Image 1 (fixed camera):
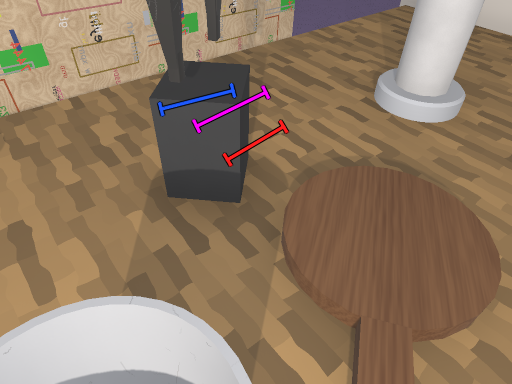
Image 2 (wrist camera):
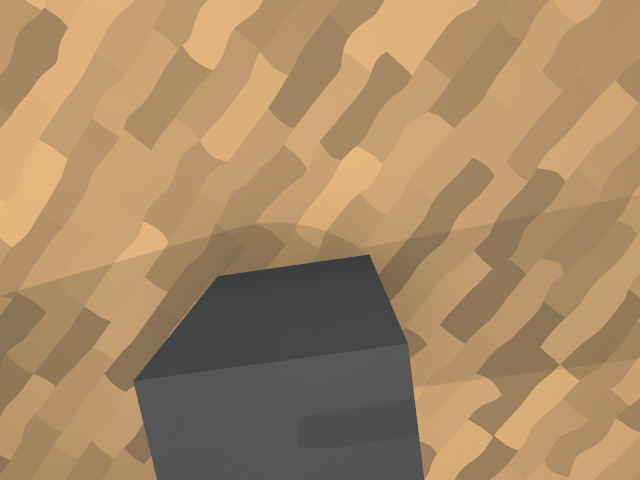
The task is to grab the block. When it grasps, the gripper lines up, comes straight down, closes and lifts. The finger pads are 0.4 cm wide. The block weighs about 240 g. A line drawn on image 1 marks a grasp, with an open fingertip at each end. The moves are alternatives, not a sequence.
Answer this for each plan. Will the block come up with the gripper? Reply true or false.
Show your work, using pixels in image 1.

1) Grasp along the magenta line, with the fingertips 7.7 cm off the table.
Open fingertips: (196, 126) and (265, 92)
Way in: clear.
The fingers overlap it by 0.6 cm from their tips.
They meet a corner or a slope.
That's too steep for friction to hold.
Answer: false

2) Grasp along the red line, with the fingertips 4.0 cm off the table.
Open fingertips: (227, 159) and (283, 126)
Way in: a finger hits the block at (220, 101).
Answer: false
